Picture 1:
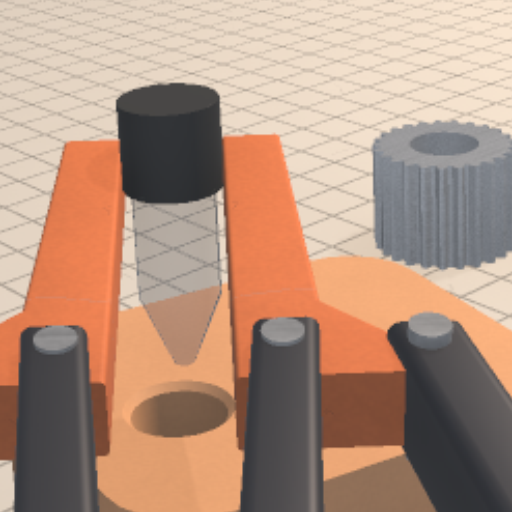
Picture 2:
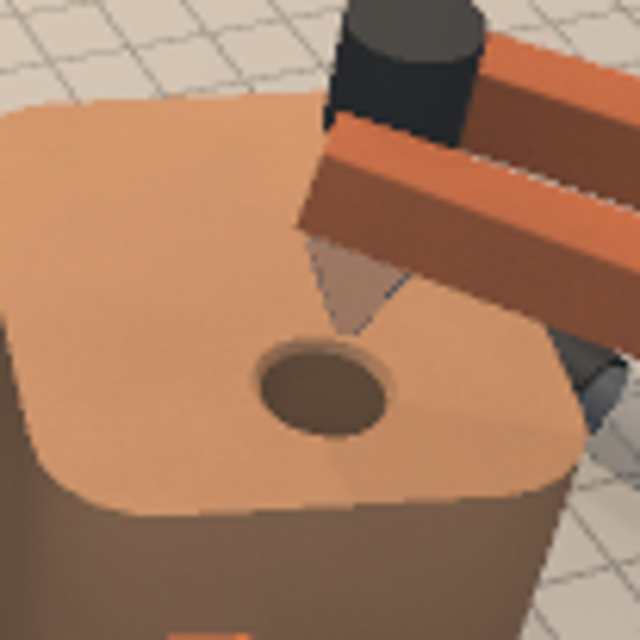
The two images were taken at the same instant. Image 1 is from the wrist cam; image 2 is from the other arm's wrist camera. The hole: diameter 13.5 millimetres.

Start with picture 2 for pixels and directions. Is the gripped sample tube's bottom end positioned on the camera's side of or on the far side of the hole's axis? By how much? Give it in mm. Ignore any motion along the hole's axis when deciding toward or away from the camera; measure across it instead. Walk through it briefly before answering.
Picture 2: tip at (346, 327), hole at (325, 386)
Picture 1: tip at (184, 360), hole at (179, 408)
Let g be the gap along the axis, d the offset away from picture 2's camera, and s the offset to the right in picture 2
s ≈ 0.8 mm
In picture 2 it looks 6.4 mm out along the axis: 0.75 g + 0.66 d = 6.4
In picture 1 it looks 1.2 mm across the axis (right is positive): 1.0 d + 0.03 s = 1.2
Solving: g = 7.5 mm, d = 1.2 mm
Answer: far side, 1.2 mm
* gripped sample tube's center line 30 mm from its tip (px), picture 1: (171, 152)
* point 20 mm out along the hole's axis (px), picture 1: (170, 274)
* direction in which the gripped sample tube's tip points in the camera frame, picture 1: [0.05, 0.95, 0.30]
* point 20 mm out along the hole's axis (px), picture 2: (358, 237)
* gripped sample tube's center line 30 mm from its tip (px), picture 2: (400, 87)
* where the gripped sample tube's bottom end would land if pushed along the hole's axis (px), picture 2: (334, 380)
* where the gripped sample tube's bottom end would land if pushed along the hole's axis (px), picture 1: (187, 410)

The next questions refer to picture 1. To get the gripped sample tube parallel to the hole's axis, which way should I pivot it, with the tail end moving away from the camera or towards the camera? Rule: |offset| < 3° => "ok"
ok
